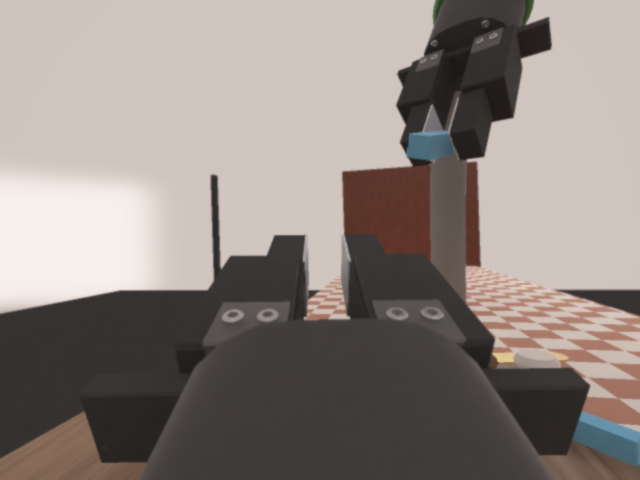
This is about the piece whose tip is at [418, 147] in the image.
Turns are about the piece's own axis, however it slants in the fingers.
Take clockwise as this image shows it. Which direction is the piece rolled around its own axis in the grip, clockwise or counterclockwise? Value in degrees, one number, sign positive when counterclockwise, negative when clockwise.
-15

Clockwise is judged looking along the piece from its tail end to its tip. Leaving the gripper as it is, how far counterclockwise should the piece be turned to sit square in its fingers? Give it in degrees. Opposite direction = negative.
-15

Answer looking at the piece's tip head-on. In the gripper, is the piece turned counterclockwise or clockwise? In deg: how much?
Clockwise, 15°

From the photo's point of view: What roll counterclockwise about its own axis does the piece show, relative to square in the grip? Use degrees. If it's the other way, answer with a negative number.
-15
